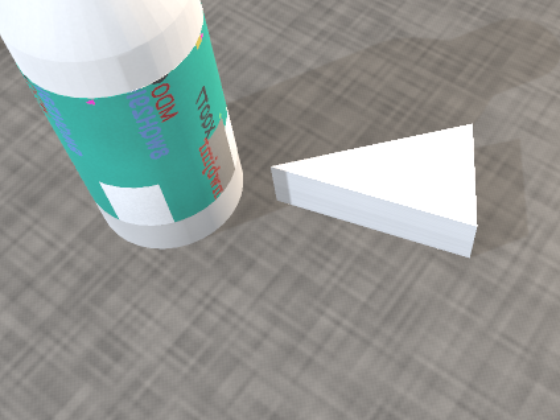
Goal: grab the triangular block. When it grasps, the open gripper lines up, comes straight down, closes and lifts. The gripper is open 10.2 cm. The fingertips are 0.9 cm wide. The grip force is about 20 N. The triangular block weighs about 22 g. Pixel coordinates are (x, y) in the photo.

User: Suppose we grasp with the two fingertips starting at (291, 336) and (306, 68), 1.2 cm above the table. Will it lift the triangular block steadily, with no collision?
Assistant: Yes.
